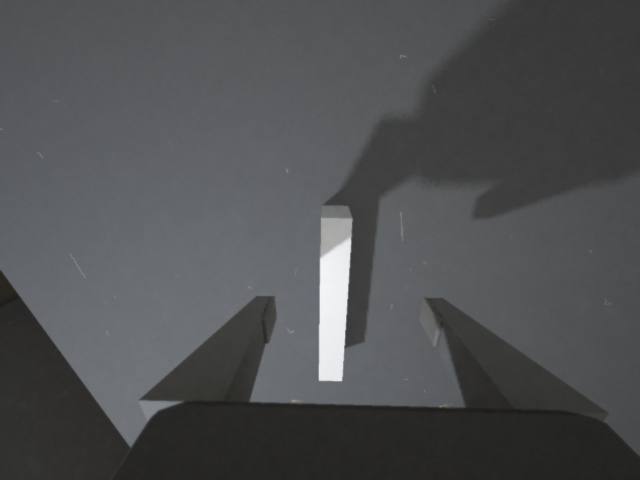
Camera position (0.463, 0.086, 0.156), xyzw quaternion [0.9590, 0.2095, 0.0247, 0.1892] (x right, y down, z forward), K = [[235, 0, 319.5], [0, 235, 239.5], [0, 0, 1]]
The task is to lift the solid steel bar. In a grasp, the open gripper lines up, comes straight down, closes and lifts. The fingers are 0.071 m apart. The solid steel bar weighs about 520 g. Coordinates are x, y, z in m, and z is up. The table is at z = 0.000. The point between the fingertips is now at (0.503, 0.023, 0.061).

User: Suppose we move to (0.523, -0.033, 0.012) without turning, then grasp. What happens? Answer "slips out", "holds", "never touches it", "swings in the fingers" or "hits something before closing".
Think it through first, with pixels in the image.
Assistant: Open fingertips: (287, 329) and (379, 330)
Their height above the table: 0.012 m
Way in: clear.
The fingers overlap it by 0.017 m from their tips.
Width at the pads: 0.017 m
Once gripped, the pads press on it head-on.
Weight: about 520 g
Center of mass: (332, 298), 0.031 m horizontally from the middle of where it's gripped
The pads can hold that.
Answer: holds

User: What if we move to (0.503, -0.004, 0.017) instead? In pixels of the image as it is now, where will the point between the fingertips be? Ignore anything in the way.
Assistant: (325, 297)

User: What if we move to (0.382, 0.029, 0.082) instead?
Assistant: (33, 205)

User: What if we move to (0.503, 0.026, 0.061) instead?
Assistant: (350, 303)

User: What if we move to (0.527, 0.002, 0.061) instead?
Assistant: (369, 352)

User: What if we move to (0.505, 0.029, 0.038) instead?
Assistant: (351, 275)

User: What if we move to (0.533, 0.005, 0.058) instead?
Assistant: (380, 348)

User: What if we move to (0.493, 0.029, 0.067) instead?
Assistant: (333, 298)

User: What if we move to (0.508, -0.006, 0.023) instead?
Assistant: (330, 306)
